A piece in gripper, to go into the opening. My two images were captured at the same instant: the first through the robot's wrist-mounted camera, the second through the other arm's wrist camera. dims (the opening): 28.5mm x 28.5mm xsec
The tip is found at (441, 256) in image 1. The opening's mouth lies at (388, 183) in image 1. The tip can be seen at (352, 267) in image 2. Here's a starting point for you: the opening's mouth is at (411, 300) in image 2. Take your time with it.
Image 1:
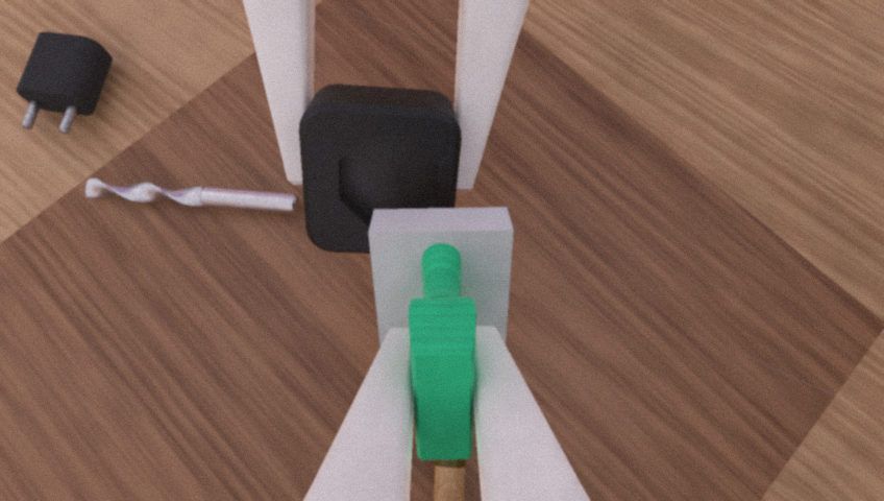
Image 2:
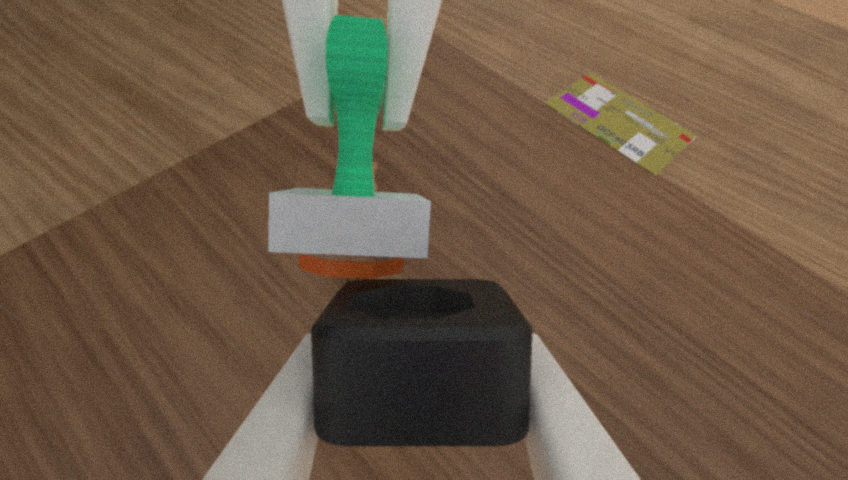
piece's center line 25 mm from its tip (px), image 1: (442, 305)
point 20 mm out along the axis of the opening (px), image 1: (386, 215)
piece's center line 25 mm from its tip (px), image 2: (355, 176)
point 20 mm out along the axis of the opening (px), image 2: (411, 214)
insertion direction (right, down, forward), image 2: [0.00, 0.99, 0.15]
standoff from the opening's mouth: 0.34 cm
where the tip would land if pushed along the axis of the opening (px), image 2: (352, 279)
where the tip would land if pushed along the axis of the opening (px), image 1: (440, 250)

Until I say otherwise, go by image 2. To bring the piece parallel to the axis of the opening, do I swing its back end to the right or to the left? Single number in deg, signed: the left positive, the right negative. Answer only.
3

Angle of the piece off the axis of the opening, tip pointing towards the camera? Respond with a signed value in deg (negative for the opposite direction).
0

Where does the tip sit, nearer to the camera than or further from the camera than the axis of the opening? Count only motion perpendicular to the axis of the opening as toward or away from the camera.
further

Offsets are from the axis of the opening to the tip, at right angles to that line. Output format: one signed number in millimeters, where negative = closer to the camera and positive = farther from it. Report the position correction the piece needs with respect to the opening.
-23.4

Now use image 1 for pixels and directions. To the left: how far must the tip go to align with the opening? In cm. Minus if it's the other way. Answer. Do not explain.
1.47

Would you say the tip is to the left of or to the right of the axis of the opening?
right
